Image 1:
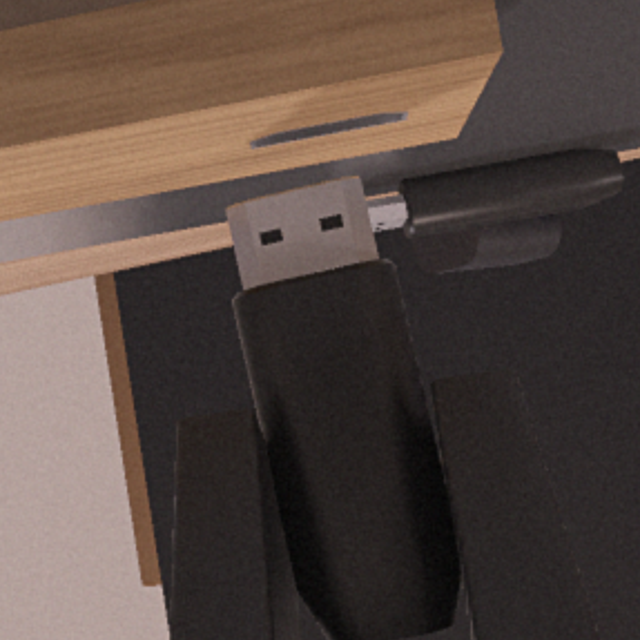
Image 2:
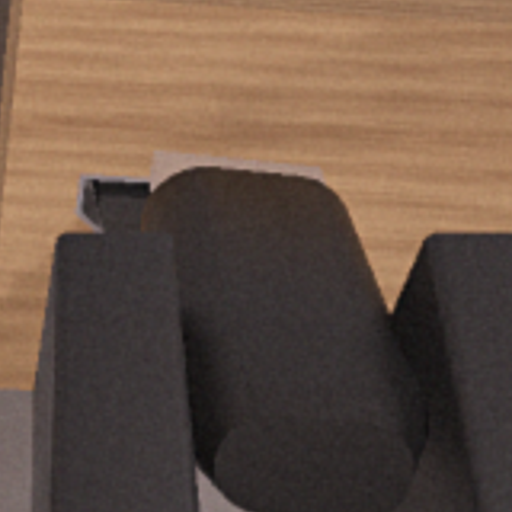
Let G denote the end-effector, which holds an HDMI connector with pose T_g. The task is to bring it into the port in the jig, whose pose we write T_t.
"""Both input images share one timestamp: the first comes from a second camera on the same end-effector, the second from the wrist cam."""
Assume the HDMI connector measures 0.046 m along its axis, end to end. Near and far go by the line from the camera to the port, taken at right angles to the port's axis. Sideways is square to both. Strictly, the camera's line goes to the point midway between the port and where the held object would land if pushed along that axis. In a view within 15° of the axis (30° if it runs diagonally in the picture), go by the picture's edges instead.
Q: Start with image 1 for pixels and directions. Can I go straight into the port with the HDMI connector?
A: Not yet. Swing the HDMI connector's back end 3 degrees left, pivoting on its tip. Shift the HDMI connector 0.005 m right and 0.005 m to the near side. Then push it straight in.
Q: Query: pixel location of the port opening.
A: [328, 128]
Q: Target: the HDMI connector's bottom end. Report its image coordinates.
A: [291, 192]
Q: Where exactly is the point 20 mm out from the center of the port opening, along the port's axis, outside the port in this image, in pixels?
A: [361, 328]
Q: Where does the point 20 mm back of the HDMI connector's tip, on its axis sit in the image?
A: [335, 381]
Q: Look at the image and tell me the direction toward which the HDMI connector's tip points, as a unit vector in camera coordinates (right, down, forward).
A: [-0.21, -0.98, 0.05]
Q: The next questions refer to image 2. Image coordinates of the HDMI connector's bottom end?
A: [231, 181]
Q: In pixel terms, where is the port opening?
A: [164, 210]
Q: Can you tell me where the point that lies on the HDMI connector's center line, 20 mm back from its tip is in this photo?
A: [261, 286]
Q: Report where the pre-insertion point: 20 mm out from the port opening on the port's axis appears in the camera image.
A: [199, 316]
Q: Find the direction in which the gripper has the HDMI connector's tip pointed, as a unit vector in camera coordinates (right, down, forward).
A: [0.06, -0.40, 0.92]
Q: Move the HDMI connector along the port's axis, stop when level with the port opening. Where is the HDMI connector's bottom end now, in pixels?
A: [222, 159]
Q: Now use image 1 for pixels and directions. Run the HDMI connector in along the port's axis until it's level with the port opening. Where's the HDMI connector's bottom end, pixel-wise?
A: [284, 146]
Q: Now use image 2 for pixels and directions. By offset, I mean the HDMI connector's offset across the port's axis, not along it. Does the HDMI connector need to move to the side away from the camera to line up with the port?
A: Yes
